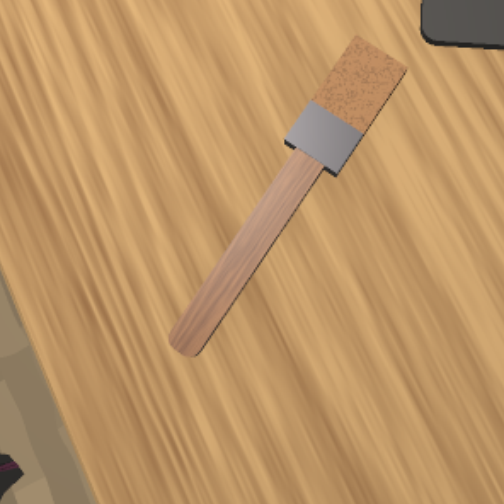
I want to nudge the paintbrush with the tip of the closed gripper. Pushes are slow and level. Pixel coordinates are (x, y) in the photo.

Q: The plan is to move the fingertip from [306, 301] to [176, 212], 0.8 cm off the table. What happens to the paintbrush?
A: It slides, and turns clockwise by about 30° (seen from above).
